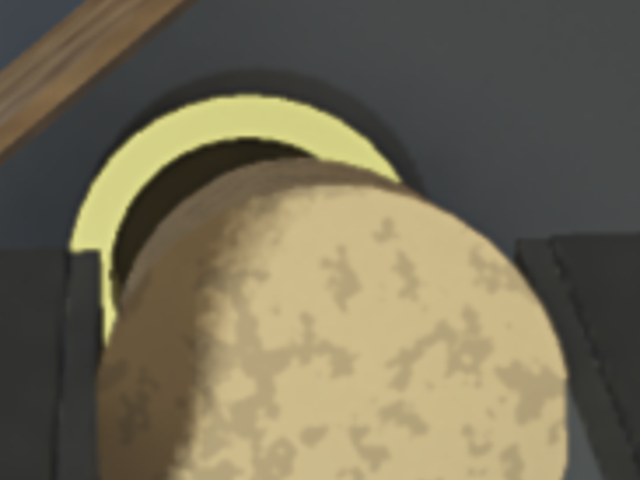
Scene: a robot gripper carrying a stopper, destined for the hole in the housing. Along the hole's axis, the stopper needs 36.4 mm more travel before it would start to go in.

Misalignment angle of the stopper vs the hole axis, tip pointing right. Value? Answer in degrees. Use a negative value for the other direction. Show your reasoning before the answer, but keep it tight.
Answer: Tip at (284, 292)
30 mm back along its center line: (311, 367)
If it were straight, that would be at (325, 351)
The difference has a component of 14.2 px left
At about 16.32 px/mm, that's 14.2 / 16.32 = 0.9 mm
Its tail end leans asin(0.9 / 30) = 2° that way, so its tip points right
So: 2

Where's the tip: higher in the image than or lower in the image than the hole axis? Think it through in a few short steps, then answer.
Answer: Tip at (284, 292), hole at (247, 275)
Gap along the axis ≈ 36.4 mm
Pushed straight in, it lands at (250, 243)
Its miss has a component of 31.5 px toward the top of the picture
Scale that way ≈ 11.0 px/mm
Offset = 31.5 / 11.0 = 2.9 mm
So: higher

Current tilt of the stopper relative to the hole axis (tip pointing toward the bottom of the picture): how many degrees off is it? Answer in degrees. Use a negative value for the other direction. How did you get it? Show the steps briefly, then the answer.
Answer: Tip at (284, 292)
30 mm back along its center line: (311, 367)
If it were straight, that would be at (325, 351)
The difference has a component of 16.2 px toward the bottom of the picture
At about 16.18 px/mm, that's 16.2 / 16.18 = 1.0 mm
Its tail end leans asin(1.0 / 30) = 2° that way, so its tip points toward the top of the picture
So: -2

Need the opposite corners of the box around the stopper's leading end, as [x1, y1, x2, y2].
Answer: [152, 160, 417, 422]

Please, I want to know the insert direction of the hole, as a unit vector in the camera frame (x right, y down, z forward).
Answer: [0.01, -0.09, 1.00]

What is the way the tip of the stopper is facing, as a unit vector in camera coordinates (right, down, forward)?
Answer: [0.04, -0.12, 0.99]
